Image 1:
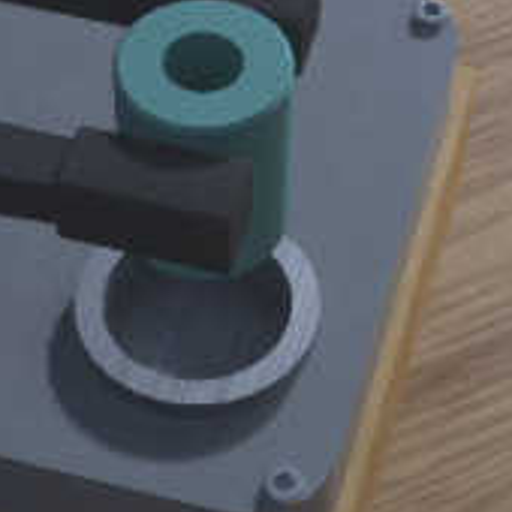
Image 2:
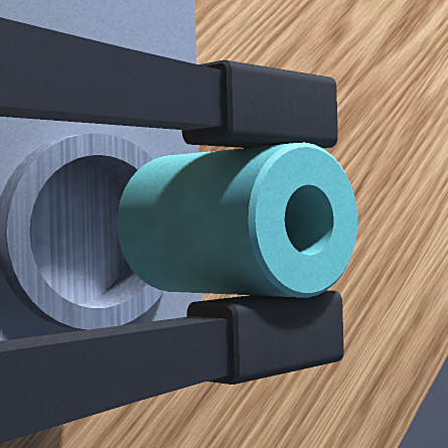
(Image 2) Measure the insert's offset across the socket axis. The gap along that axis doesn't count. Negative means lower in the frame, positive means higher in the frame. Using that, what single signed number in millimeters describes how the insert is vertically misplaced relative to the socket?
+1.0 mm
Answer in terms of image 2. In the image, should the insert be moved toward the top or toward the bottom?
Bottom
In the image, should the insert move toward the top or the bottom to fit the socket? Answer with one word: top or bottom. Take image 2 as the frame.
bottom
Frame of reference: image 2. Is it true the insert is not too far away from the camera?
No
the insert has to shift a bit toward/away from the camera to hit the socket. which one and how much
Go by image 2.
toward, 0.9 mm
